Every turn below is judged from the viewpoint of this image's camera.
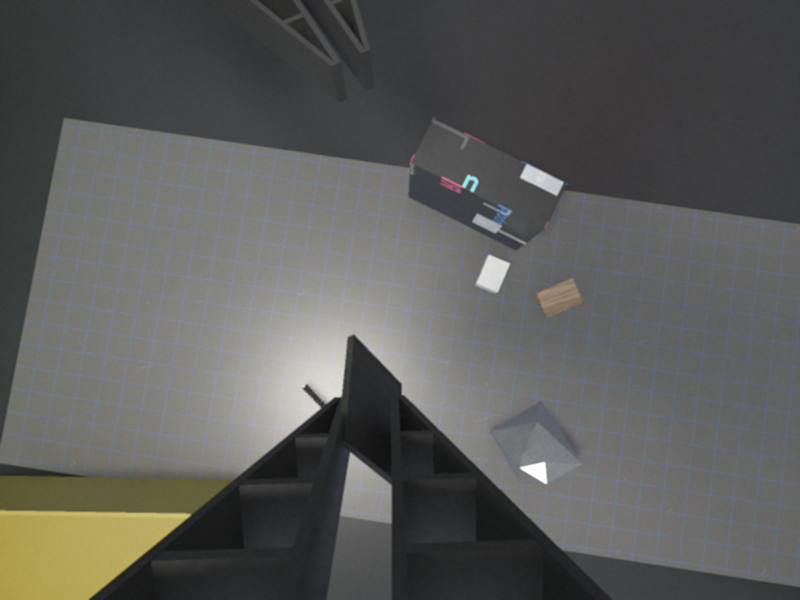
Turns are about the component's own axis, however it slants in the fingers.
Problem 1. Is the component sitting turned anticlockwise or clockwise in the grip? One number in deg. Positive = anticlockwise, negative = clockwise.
31.0
